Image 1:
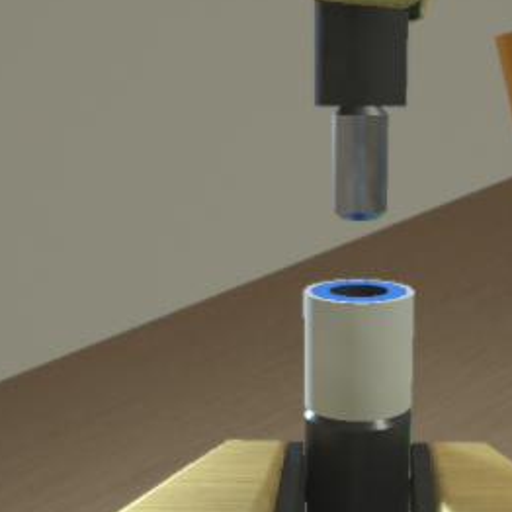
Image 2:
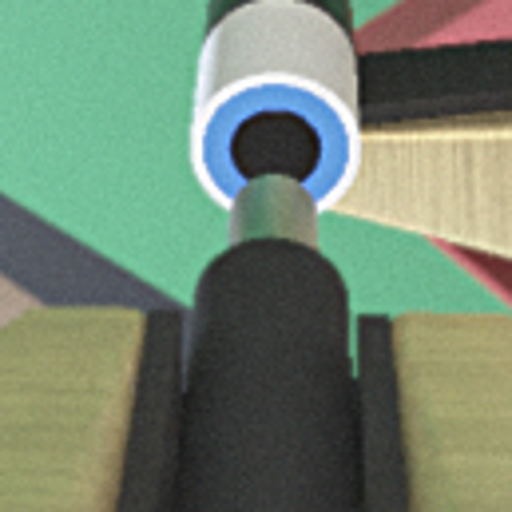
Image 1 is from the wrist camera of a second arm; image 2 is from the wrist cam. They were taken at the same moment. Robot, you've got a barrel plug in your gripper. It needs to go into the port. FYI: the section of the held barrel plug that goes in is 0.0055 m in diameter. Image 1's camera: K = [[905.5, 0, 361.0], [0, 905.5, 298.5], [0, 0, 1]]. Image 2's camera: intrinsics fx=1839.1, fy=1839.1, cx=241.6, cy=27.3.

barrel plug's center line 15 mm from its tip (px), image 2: [270, 344]
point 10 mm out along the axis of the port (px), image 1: [359, 193]
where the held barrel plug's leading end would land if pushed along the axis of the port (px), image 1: [358, 290]
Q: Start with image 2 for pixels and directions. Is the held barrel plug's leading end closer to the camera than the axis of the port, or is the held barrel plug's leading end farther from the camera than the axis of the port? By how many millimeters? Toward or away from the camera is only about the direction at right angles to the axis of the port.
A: 0.0 mm
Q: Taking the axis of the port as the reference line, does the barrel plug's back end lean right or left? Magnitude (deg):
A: 0.0°
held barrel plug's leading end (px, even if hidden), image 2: [274, 206]
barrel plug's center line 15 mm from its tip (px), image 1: [360, 63]
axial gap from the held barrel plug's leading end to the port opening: 7.5 mm
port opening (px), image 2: [275, 149]
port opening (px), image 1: [358, 290]
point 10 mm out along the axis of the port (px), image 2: [273, 227]
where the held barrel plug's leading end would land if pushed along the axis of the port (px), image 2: [275, 149]
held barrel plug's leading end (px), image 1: [359, 217]
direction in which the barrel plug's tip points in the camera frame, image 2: [0.03, -0.42, 0.91]
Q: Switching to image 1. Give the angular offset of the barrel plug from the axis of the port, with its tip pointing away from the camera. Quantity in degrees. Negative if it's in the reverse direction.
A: 0.0
